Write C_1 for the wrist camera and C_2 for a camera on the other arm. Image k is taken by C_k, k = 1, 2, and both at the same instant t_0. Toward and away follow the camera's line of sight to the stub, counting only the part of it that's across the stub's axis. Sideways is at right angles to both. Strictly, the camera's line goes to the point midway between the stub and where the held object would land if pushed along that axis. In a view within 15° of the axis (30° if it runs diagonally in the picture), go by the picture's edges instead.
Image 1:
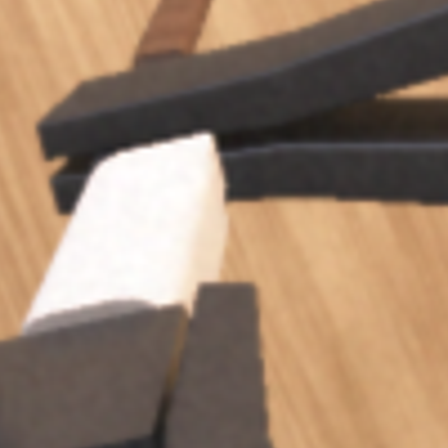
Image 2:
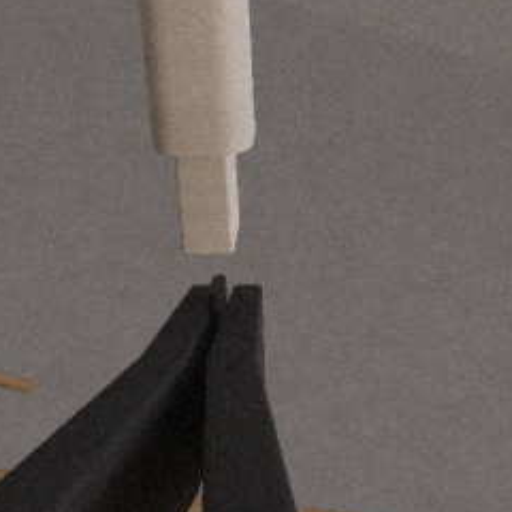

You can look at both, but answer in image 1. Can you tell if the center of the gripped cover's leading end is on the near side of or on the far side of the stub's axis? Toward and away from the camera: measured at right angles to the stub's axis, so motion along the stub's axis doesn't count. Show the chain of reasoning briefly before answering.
Image 1: leading end at (170, 172), stub at (116, 167)
Image 2: leading end at (212, 238), stub at (217, 284)
Let g be the gap along the axis, d the offset away from image 1's camera, and s the offset to the right in image 1
s ≈ 5.4 mm
In image 1 it looks -1.7 mm out along the axis: 0.29 g + 0.96 d - 0.04 s = -1.7
In image 2 it looks 5.7 mm out along the axis: 0.9 g + 0.29 d - 0.33 s = 5.7
Solving: g = 9.8 mm, d = -4.5 mm
Final answer: Near side
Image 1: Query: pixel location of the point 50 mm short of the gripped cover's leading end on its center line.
(115, 341)
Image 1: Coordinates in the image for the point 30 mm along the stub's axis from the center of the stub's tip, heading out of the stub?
(80, 253)
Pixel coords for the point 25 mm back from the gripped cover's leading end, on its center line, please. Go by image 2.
(197, 38)
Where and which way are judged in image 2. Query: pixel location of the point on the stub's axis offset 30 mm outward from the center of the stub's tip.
(200, 65)
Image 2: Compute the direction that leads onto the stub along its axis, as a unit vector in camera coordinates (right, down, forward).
[0.00, 0.89, 0.45]
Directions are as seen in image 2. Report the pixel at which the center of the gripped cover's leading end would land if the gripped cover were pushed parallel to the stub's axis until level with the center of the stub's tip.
(217, 307)
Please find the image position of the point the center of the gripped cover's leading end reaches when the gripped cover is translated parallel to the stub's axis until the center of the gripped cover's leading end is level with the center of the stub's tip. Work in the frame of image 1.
(178, 147)
